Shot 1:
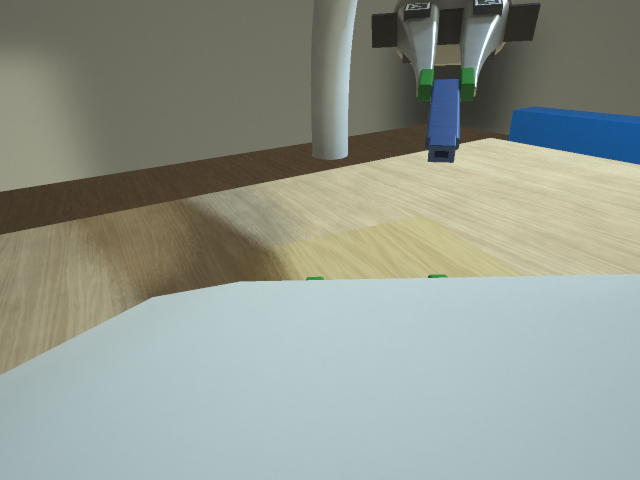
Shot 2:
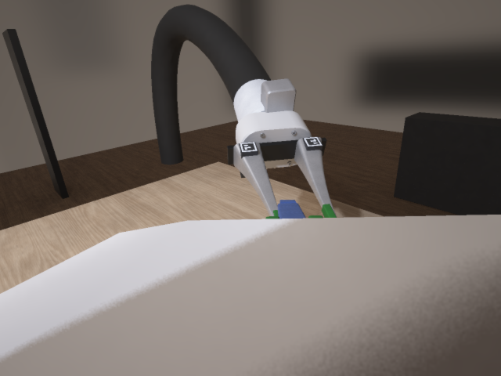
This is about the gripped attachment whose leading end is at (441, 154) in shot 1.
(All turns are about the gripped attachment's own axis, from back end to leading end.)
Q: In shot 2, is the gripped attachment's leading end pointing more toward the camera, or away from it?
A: away
